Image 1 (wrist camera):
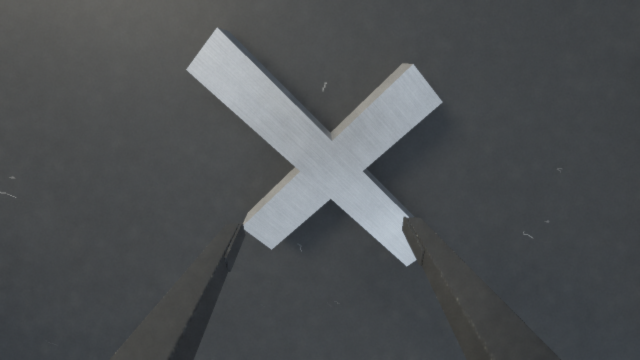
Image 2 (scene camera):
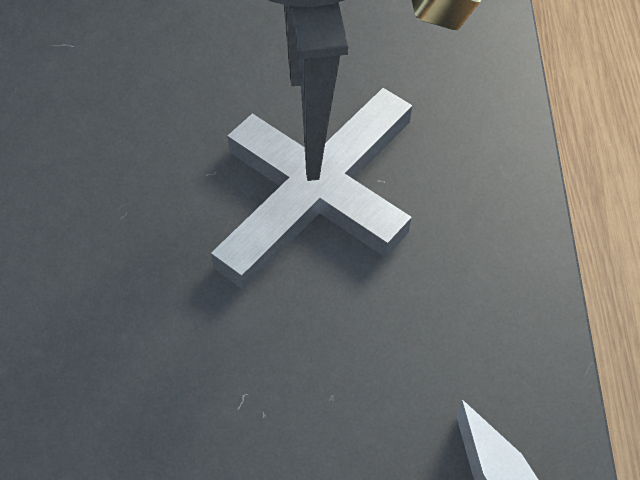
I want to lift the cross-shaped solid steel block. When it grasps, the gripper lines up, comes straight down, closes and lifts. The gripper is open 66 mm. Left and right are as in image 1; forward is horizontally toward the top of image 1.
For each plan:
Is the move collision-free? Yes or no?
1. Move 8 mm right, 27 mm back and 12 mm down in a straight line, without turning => Yes
